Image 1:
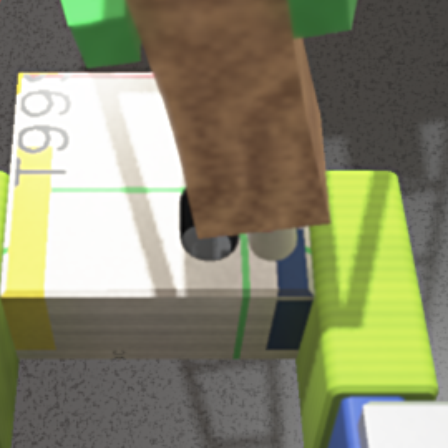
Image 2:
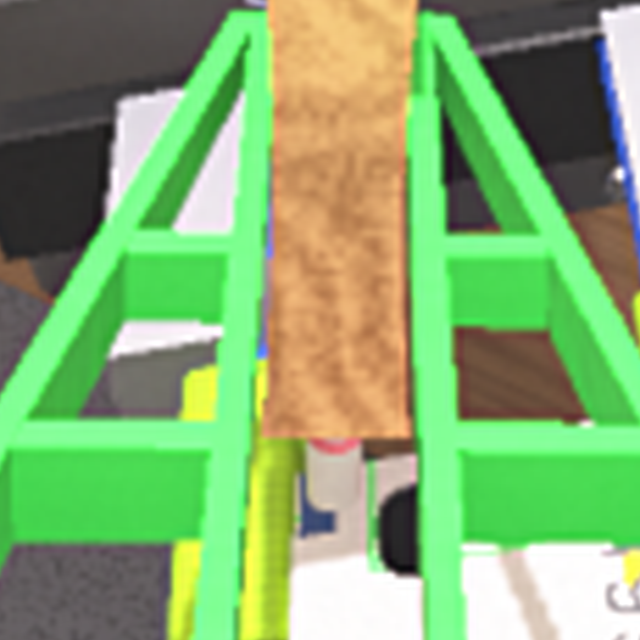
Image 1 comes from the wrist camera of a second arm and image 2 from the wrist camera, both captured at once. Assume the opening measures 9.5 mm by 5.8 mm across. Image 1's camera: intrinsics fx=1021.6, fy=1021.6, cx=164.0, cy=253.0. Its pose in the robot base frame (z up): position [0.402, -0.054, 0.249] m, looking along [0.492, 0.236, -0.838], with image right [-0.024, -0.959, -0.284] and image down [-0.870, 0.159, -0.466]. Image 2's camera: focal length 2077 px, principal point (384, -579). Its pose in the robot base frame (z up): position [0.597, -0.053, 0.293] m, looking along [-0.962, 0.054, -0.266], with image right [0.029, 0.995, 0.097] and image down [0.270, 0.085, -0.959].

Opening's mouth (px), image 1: (208, 219)
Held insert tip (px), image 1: (272, 225)
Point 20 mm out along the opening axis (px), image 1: (218, 98)
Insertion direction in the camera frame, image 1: [-0.01, 0.49, 0.87]
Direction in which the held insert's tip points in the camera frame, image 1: [0.21, 0.48, 0.85]
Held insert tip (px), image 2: (333, 474)
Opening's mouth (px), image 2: (414, 528)
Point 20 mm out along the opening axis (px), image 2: (366, 326)
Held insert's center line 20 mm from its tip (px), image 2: (337, 269)
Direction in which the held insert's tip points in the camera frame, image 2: [-0.02, 0.96, 0.28]
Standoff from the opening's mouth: 4 mm
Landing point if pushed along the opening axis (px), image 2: (343, 511)
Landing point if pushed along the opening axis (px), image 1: (268, 245)
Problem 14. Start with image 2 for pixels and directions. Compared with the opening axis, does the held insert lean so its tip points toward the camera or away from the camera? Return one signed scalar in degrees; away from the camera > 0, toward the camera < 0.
+2.5
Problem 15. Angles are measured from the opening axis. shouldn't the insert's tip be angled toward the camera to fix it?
yes
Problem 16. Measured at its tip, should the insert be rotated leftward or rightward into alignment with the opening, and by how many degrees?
Rightward, 12.2°
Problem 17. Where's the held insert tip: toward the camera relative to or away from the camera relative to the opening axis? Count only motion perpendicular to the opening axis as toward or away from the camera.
Away
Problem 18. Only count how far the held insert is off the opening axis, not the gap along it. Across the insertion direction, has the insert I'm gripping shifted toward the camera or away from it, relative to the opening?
It has shifted away from the camera.
